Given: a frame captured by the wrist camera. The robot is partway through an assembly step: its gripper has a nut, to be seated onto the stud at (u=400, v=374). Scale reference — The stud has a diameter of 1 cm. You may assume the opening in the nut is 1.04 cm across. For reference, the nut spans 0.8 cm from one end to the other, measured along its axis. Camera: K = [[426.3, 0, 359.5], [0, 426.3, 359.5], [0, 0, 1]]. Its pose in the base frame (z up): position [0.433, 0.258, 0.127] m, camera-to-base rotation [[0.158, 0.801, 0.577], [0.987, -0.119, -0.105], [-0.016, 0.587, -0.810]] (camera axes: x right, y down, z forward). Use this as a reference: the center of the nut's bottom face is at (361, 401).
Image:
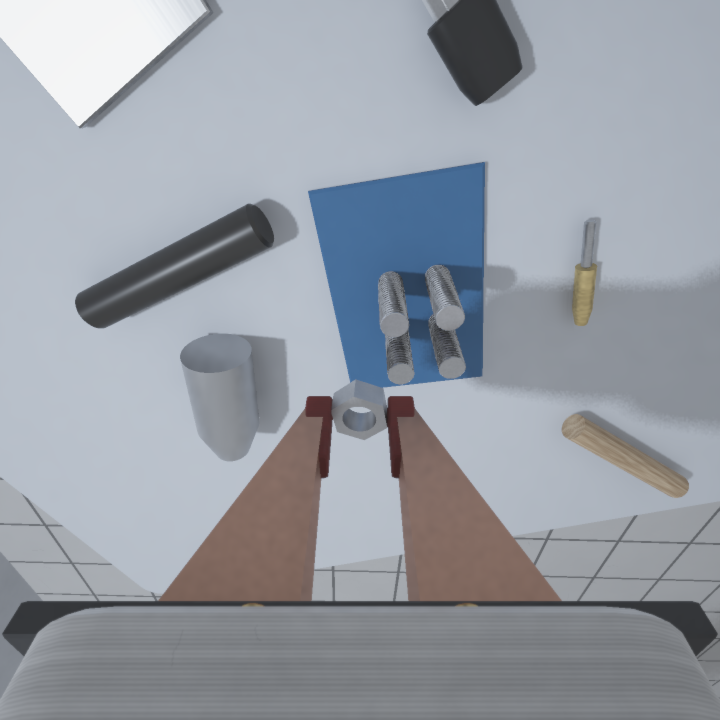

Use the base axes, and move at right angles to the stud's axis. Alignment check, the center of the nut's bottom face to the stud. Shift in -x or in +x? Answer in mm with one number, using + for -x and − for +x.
-5.7

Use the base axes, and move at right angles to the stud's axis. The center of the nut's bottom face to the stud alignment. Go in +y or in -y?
+y

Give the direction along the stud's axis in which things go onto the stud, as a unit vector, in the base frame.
[0.00, 0.00, -1.00]

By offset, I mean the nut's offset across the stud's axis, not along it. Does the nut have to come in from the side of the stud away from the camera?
No

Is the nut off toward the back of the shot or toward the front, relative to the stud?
Toward the front

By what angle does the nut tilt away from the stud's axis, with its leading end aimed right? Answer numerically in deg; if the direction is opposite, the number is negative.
3.0

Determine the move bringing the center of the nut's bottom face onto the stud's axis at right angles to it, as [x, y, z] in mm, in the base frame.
[5.7, 13.5, 0.0]

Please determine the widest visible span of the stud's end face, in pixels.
26 px

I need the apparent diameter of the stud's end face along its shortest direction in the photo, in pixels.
21 px

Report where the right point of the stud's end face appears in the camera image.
(414, 374)

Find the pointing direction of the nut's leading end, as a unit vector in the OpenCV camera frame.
[0.07, -0.59, 0.81]

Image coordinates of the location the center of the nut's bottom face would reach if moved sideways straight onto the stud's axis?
(404, 409)

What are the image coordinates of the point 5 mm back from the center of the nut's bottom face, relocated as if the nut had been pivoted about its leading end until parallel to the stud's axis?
(360, 411)

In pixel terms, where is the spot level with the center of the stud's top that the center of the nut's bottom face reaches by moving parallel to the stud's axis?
(361, 366)
